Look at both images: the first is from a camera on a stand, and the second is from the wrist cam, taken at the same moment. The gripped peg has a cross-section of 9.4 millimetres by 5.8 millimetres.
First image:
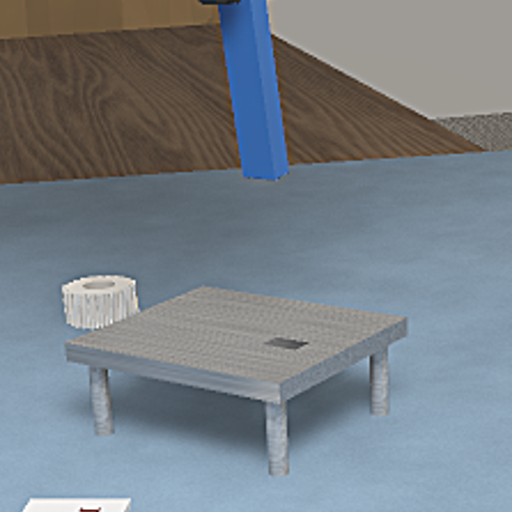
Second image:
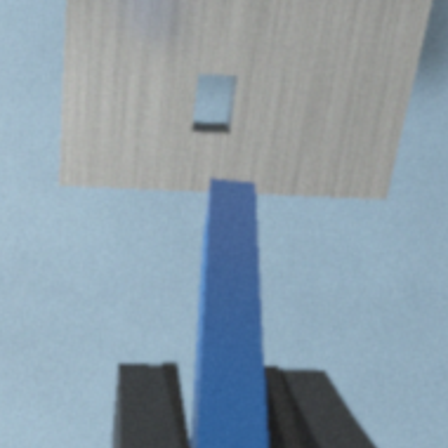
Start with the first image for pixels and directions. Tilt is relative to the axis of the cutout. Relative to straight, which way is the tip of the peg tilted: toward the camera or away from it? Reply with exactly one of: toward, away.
away
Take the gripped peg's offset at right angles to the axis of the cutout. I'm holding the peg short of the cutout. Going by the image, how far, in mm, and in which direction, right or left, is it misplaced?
2.5 mm, left
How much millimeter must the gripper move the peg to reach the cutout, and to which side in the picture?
2.5 mm to the right
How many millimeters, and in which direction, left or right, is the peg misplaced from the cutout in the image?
2.5 mm, left
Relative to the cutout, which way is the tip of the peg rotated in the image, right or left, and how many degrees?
Right, 5 degrees
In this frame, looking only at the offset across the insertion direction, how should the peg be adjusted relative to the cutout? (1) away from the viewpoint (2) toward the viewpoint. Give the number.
1
